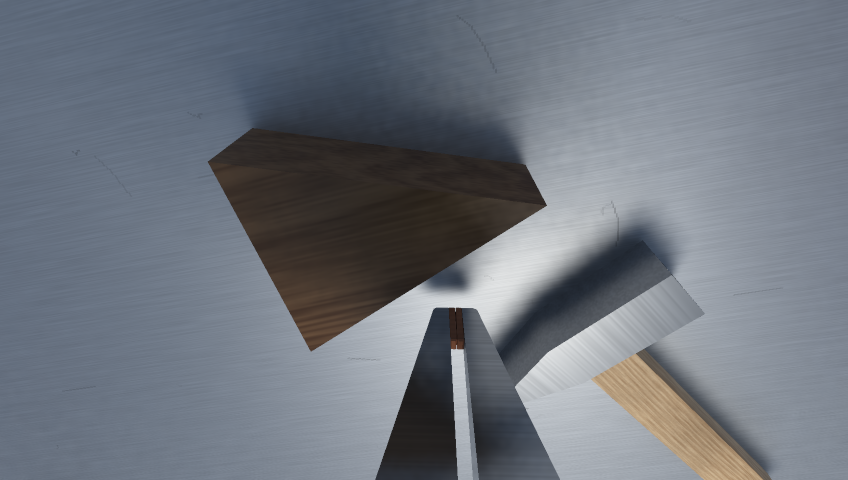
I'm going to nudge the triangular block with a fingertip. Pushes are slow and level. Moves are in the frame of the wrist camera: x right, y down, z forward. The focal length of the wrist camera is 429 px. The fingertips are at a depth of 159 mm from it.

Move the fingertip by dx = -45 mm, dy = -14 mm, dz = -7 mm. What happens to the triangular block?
It slides, and turns clockwise by about 25° (seen from above).

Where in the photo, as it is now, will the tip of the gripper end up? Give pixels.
(329, 276)

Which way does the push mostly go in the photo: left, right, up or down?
left

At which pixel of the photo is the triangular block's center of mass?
(361, 223)

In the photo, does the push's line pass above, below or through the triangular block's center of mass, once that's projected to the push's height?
Below it

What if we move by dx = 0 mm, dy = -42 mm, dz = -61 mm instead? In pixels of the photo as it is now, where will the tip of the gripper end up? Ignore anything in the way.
(474, 171)

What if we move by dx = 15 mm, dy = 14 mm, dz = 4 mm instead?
(494, 347)

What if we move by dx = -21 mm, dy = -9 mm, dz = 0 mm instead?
(399, 286)
